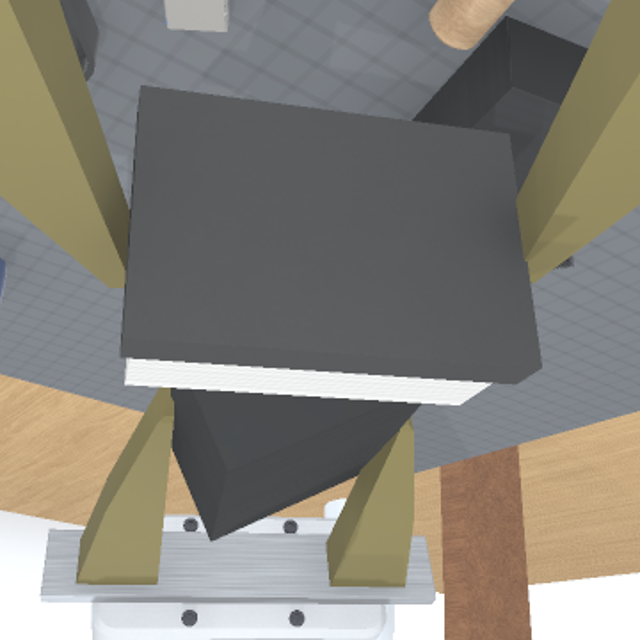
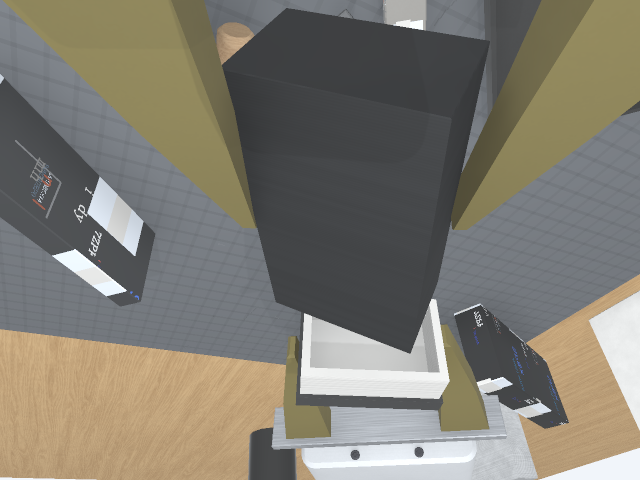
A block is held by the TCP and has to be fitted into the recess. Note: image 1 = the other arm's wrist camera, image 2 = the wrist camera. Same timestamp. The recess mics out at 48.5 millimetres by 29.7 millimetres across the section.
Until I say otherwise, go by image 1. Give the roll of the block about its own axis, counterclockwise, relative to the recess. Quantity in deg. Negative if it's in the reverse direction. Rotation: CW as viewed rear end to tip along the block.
-24

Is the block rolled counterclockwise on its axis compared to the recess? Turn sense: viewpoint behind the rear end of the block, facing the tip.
no

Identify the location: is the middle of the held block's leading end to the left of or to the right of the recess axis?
right

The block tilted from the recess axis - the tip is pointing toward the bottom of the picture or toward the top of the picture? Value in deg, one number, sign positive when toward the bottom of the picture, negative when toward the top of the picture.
-1

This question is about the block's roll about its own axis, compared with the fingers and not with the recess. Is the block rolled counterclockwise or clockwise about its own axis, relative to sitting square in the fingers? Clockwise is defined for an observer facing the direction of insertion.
clockwise

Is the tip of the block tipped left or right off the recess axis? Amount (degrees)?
7° left

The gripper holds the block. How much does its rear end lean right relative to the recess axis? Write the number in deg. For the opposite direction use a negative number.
7

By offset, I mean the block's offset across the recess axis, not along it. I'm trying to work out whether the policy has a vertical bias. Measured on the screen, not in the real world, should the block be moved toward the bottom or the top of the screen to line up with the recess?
Top

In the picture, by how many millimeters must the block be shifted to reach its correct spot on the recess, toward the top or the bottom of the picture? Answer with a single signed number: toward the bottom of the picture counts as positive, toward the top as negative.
-1 mm
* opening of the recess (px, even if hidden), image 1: (296, 292)
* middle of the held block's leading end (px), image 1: (307, 358)
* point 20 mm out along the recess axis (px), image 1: (271, 335)
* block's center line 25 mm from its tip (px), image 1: (292, 397)
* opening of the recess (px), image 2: (373, 334)
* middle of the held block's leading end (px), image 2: (357, 292)
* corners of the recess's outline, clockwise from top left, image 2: (312, 299), (429, 305), (439, 372), (309, 367)
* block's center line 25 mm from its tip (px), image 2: (356, 246)
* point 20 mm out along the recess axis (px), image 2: (380, 306)
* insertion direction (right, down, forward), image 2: [-0.07, 0.66, 0.75]
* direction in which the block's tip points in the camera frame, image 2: [0.05, 0.65, 0.76]
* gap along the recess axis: 29 mm
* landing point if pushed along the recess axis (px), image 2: (349, 335)
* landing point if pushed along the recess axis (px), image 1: (351, 301)
